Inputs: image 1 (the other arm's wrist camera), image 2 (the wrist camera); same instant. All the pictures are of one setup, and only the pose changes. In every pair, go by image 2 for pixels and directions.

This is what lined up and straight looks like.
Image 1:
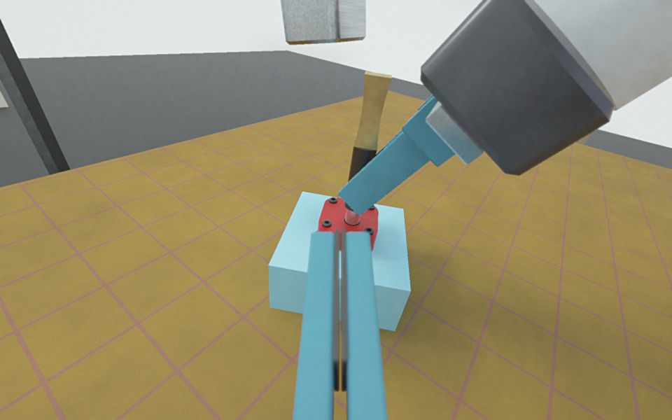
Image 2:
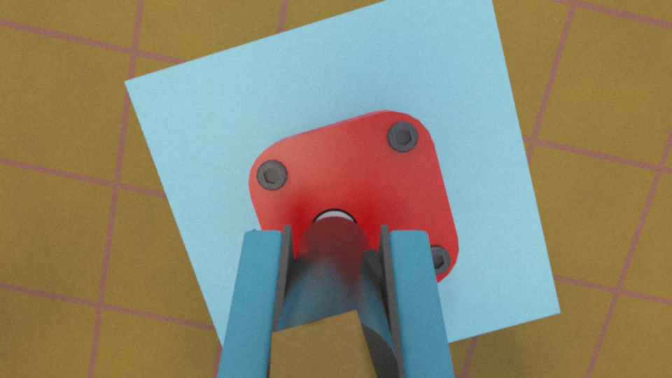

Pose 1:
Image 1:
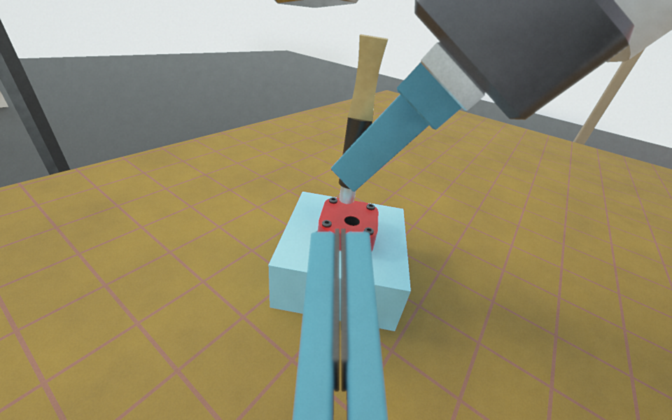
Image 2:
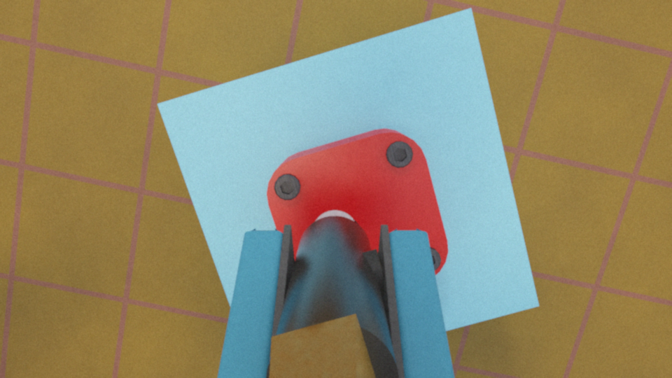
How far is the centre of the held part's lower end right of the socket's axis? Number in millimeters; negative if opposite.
-1.2
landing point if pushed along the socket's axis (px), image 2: (335, 214)
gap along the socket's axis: 14.3 mm

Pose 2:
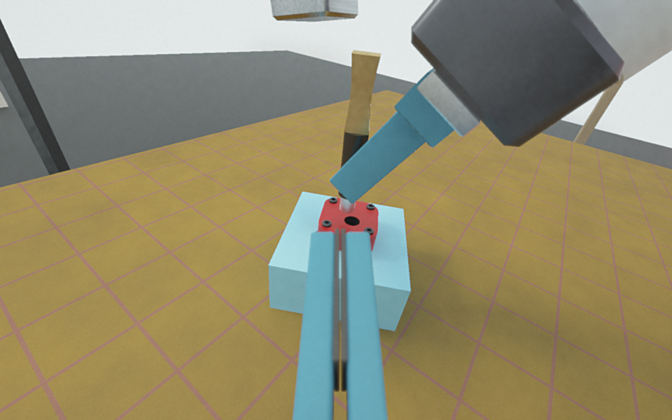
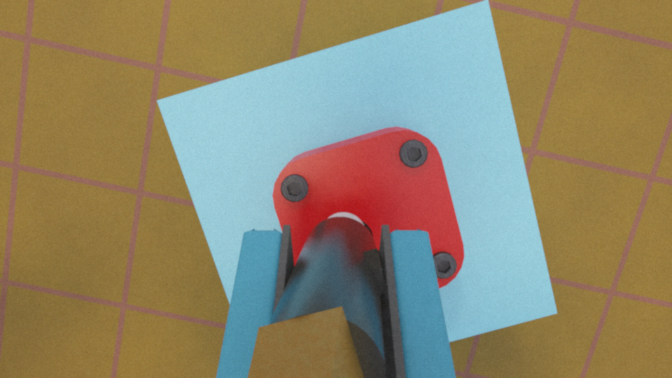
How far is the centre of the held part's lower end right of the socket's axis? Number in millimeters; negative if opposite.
-1.4
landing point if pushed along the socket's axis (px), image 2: (342, 222)
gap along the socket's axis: 8.5 mm

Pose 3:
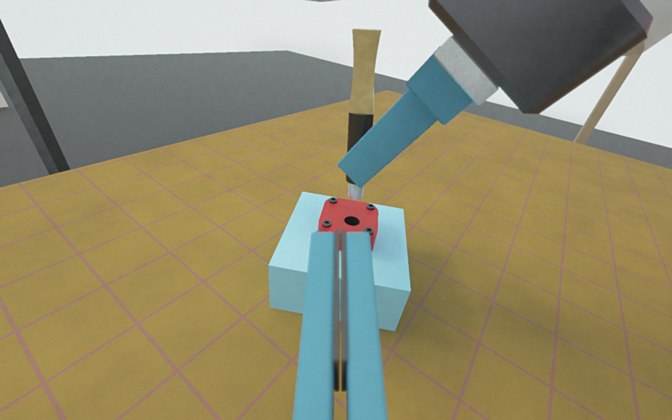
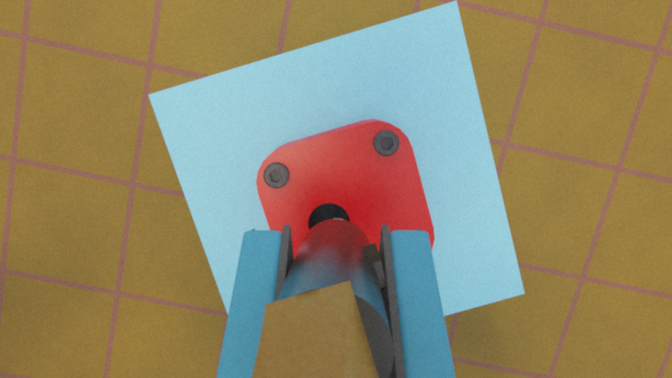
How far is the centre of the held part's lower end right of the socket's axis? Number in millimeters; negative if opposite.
1.6
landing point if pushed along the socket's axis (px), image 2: (336, 219)
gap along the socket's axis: 16.8 mm
